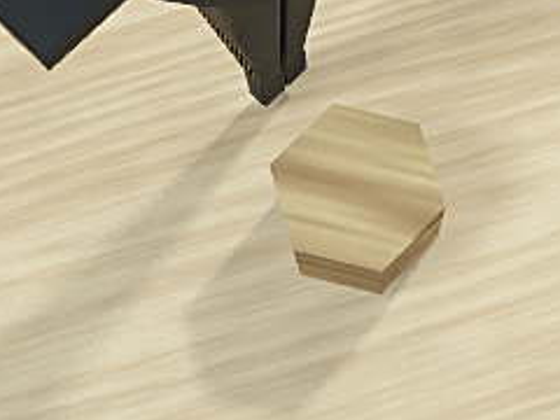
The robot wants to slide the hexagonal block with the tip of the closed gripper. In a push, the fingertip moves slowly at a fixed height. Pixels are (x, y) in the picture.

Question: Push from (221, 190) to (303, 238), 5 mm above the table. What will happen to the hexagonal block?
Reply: It slides, and turns counterclockwise by about 15° (seen from above).
